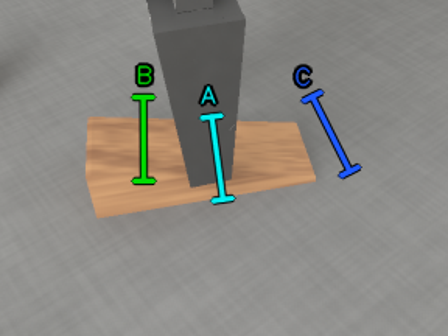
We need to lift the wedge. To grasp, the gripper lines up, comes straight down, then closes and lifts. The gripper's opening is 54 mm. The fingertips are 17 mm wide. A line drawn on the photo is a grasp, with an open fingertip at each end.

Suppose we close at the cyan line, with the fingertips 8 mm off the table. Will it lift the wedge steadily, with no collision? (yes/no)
yes
